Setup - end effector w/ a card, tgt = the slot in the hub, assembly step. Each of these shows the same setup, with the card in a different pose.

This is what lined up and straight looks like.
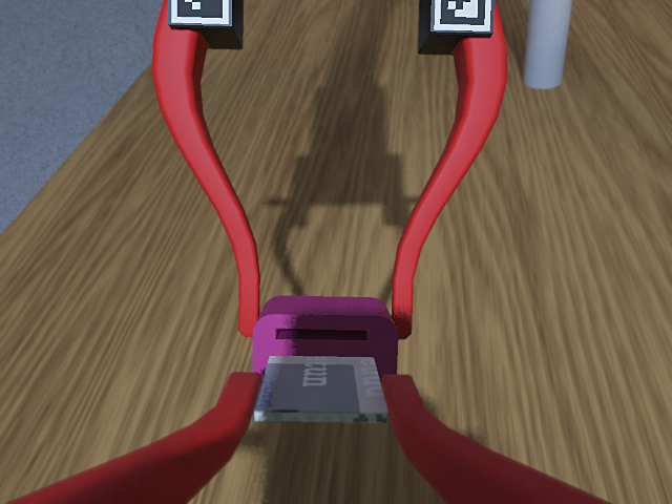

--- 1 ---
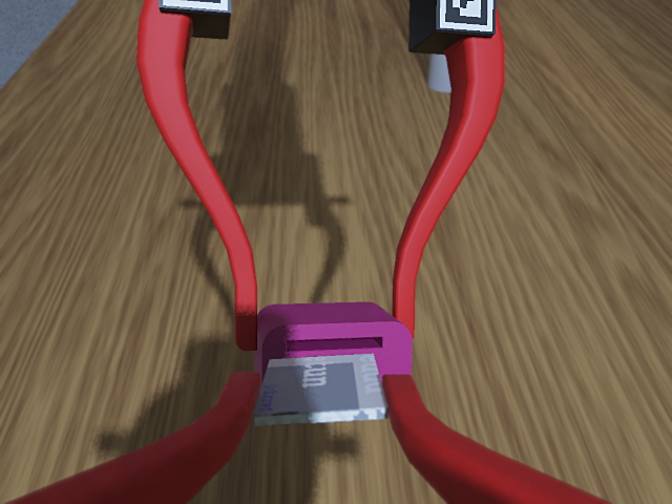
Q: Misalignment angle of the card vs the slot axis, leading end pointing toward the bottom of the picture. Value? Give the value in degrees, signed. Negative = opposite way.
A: 0
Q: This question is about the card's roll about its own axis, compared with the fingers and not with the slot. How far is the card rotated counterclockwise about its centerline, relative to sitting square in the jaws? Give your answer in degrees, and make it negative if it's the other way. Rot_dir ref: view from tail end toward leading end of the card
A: 4
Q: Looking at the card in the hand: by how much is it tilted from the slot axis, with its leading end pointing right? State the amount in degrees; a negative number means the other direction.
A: 11
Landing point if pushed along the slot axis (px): (312, 345)
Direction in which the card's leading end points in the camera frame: [-0.02, -0.13, 0.99]

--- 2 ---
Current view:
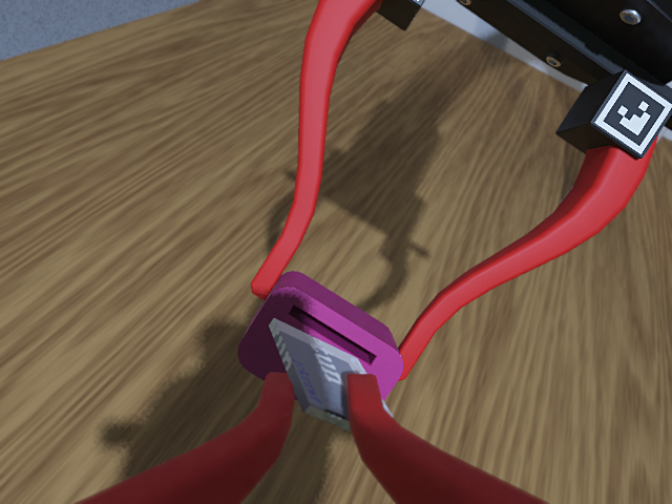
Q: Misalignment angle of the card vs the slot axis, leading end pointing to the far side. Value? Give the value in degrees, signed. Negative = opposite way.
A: -15
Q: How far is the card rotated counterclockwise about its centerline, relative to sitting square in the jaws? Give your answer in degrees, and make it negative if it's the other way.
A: -34
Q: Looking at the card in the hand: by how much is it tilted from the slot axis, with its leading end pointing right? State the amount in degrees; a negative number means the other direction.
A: -16
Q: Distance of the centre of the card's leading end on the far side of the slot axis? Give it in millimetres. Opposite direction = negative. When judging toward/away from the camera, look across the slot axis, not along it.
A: -2
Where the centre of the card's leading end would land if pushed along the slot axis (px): (315, 327)
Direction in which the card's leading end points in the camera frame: [-0.29, -0.36, 0.89]

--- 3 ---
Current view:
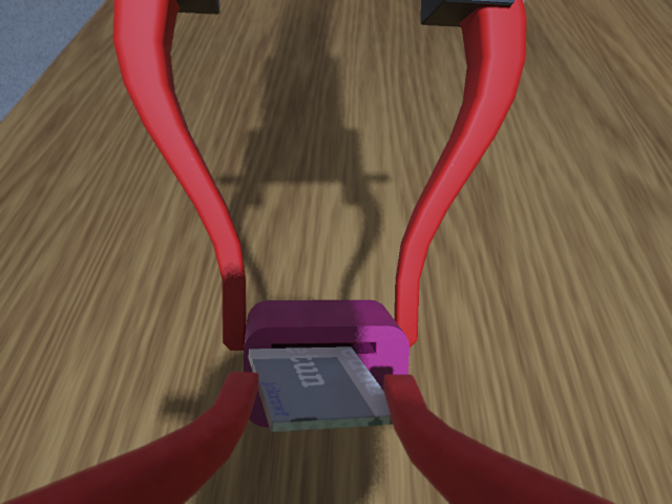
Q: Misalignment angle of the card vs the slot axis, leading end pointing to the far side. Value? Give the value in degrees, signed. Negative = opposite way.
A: -6
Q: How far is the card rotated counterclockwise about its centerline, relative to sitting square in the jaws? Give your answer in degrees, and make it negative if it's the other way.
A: -4
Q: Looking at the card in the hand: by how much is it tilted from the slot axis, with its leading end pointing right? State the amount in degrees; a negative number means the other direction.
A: -7
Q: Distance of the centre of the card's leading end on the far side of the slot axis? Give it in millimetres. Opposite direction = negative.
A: -1
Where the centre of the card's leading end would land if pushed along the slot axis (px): (300, 348)
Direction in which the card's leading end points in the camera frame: [-0.27, -0.24, 0.93]

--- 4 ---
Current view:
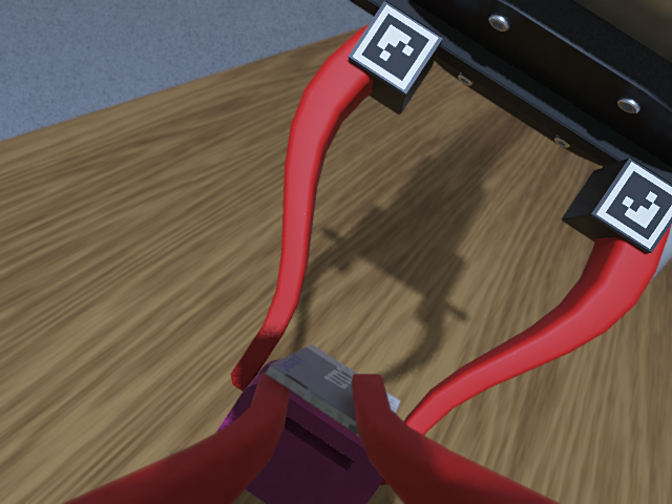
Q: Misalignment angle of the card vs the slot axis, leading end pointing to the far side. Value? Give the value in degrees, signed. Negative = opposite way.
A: 3
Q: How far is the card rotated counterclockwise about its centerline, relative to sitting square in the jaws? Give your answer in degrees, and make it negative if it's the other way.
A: -30
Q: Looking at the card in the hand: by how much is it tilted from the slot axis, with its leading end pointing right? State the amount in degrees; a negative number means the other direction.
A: 8
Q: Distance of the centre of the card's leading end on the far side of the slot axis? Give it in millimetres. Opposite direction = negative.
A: -18
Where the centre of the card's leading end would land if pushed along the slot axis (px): (353, 373)
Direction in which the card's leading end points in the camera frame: [0.20, 0.04, 0.98]

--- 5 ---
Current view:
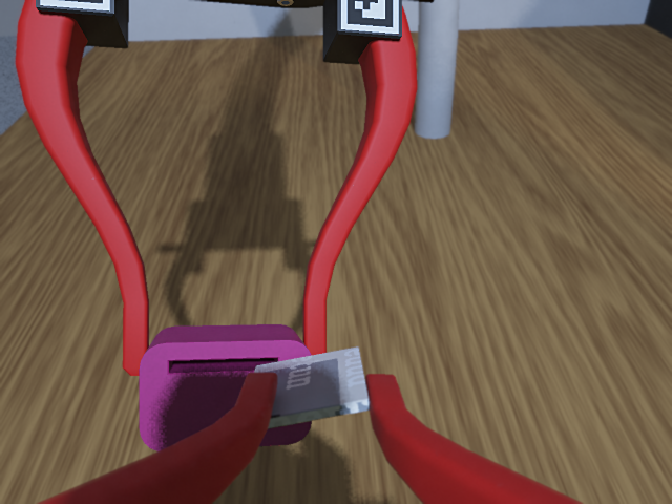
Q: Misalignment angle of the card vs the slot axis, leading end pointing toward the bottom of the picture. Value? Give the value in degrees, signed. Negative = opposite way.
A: -6
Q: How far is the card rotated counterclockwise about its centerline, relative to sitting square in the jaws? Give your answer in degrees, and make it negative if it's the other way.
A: 12
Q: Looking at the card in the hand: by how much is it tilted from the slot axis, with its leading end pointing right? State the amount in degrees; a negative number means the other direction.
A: 10
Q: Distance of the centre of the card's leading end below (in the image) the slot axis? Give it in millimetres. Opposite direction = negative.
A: -1
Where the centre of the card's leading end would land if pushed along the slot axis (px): (306, 358)
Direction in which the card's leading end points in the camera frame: [-0.02, -0.13, 0.99]

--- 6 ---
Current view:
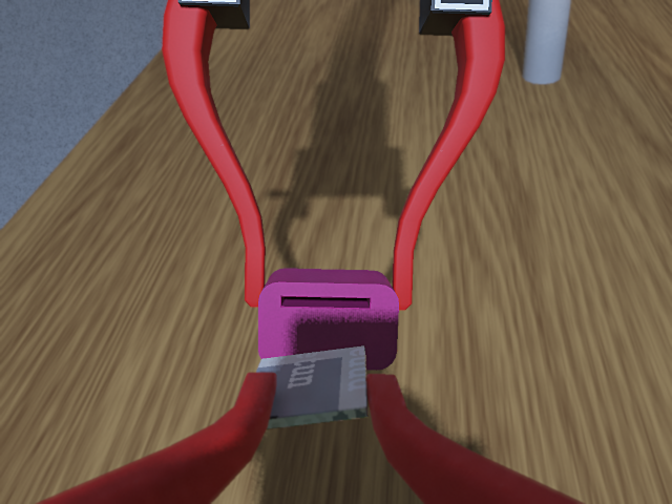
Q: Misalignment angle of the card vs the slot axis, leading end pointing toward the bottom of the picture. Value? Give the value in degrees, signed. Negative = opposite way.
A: -3
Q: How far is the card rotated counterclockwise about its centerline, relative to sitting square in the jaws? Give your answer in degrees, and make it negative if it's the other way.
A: 10
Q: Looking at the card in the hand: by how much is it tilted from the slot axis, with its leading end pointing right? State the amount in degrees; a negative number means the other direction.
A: 3
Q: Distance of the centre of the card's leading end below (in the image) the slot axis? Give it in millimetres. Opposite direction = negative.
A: 6
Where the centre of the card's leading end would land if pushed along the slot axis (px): (315, 324)
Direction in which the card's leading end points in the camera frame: [0.04, -0.18, 0.98]
